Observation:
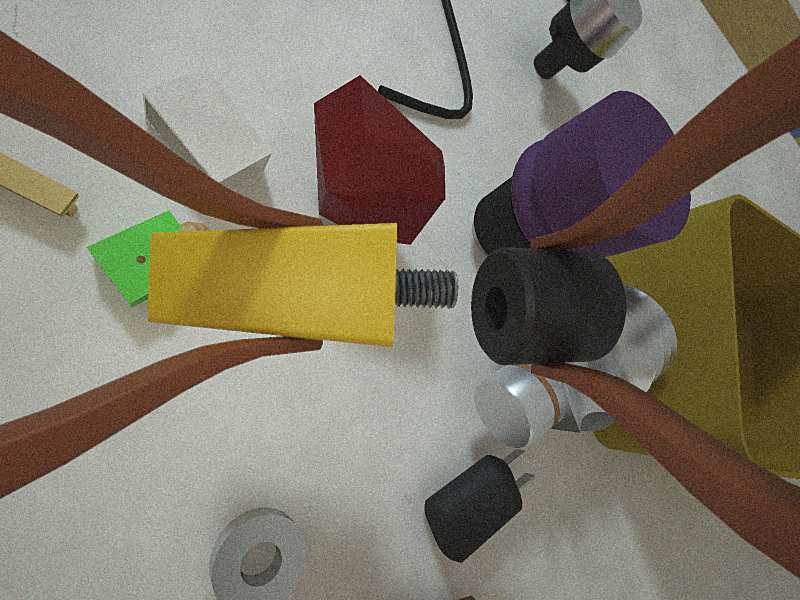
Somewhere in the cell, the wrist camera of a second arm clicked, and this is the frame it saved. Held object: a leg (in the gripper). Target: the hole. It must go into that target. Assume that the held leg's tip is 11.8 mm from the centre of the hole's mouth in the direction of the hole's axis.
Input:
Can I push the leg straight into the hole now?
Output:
Not yet. Tilt the leg's tail end 10.2° towards the camera, pivoting on its tip. Shift the leg 4.8 mm down in the image. Then push it straight in.
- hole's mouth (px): (495, 308)
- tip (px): (453, 289)
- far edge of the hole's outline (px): (484, 308)
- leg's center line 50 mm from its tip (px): (250, 282)
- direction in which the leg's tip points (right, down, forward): [0.99, 0.03, 0.11]
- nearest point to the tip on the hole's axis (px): (453, 308)
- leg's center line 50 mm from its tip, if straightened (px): (244, 286)
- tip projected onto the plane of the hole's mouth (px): (495, 290)
